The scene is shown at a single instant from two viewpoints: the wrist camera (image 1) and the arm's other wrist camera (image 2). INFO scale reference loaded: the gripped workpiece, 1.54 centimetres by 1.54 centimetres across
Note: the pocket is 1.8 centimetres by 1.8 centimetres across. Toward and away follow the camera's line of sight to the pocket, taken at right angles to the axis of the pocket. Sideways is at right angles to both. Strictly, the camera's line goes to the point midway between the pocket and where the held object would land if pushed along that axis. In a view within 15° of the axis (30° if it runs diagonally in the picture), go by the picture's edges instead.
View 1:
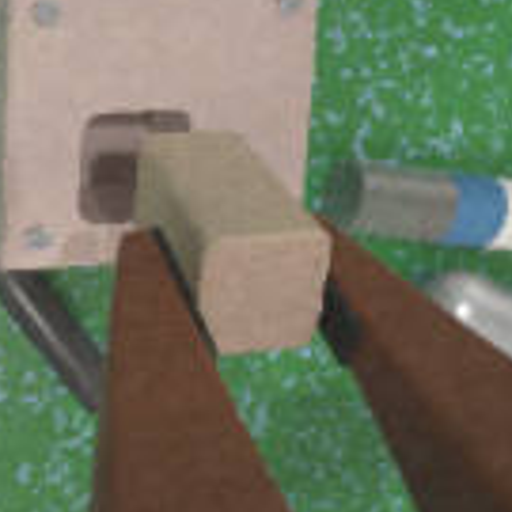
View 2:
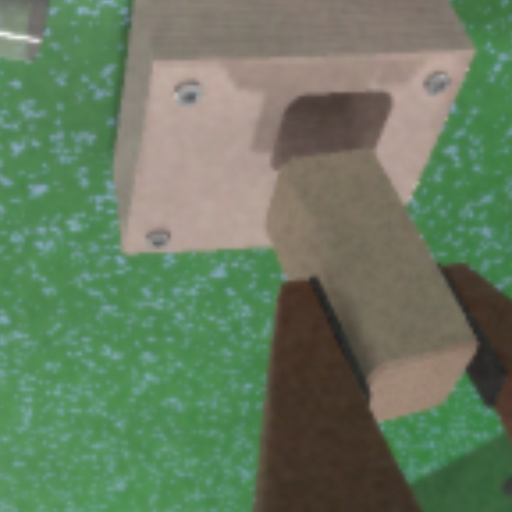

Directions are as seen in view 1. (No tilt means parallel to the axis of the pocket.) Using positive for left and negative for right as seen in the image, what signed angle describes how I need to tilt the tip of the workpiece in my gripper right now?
6°
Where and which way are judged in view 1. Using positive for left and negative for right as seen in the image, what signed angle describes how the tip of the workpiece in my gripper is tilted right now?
-6°
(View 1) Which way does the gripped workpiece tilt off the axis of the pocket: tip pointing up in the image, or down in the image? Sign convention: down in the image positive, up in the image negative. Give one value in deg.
-4
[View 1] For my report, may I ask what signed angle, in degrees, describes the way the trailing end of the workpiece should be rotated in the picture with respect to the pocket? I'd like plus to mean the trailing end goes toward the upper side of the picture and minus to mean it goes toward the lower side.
+4°
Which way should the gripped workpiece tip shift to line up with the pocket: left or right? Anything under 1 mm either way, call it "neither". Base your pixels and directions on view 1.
left
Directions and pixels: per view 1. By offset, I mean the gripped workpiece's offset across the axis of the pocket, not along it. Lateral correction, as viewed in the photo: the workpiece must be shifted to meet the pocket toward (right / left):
Left
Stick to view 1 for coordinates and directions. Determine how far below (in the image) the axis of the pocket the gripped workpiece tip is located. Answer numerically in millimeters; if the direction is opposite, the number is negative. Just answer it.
-0.7
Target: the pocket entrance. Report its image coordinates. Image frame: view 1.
[135, 167]
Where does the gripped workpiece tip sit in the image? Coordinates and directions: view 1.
[187, 180]
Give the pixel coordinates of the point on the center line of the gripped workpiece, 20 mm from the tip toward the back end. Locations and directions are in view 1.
[224, 237]
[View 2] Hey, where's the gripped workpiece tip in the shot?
[317, 187]
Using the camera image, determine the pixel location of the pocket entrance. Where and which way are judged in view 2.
[331, 133]
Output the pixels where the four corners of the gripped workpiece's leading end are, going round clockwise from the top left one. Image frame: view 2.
[283, 160], [371, 147], [348, 212], [265, 226]
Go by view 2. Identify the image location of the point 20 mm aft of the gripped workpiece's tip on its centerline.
[367, 290]
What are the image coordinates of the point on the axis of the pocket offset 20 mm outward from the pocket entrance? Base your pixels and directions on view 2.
[364, 234]
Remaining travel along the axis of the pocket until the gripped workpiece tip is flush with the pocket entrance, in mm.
10.1 mm
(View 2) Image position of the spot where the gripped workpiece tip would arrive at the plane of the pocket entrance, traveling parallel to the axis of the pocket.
[302, 138]
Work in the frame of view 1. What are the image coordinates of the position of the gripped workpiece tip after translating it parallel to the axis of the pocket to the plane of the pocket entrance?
[164, 161]
